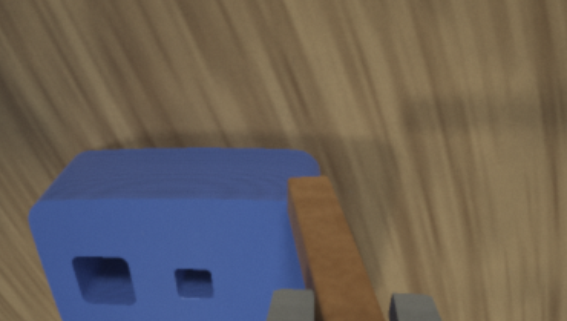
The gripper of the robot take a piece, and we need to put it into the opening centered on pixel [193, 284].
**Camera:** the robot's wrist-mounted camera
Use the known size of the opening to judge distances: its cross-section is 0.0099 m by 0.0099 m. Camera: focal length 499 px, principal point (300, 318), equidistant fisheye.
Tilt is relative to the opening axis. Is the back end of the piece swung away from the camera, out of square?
No

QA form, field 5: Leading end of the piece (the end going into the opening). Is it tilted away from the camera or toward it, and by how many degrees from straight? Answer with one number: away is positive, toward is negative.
2°

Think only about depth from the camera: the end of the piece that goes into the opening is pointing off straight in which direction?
Away from the camera

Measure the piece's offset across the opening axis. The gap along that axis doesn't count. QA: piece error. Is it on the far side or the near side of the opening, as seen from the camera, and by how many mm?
Near side, 37.1 mm

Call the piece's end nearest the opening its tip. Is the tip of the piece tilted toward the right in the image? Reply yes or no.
no

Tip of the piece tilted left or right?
Left

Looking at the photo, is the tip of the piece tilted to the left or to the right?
To the left.

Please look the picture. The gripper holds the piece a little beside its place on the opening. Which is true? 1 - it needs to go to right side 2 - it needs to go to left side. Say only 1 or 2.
2
